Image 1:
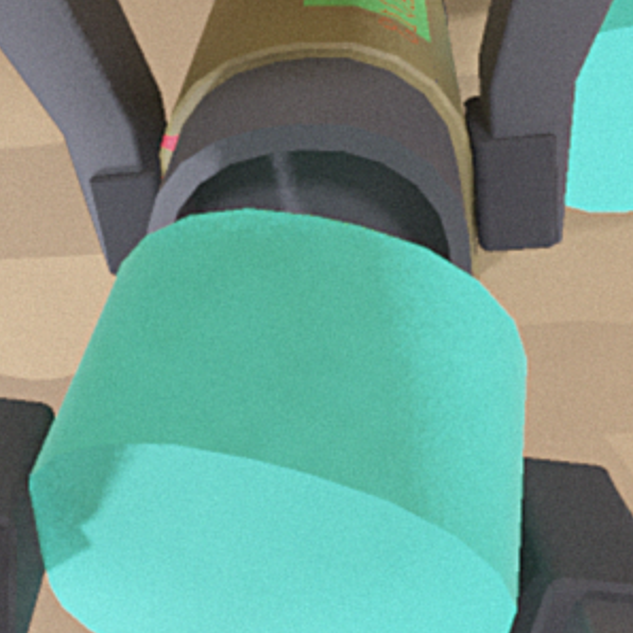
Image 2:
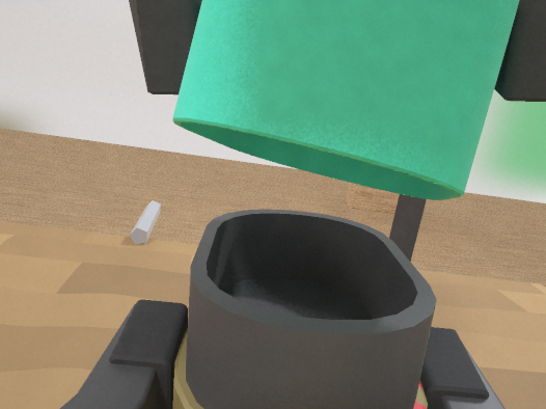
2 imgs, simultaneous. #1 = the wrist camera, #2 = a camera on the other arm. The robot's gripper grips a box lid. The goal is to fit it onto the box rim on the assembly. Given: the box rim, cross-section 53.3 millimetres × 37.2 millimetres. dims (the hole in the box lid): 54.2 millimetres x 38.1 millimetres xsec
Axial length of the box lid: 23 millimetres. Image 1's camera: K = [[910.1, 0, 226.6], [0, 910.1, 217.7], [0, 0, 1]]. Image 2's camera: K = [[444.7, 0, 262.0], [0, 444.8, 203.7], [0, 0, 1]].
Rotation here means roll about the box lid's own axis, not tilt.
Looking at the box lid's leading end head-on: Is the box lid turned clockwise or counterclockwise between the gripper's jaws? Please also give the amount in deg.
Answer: 2 degrees clockwise
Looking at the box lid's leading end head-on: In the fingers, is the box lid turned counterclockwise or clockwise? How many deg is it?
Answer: 2 degrees clockwise
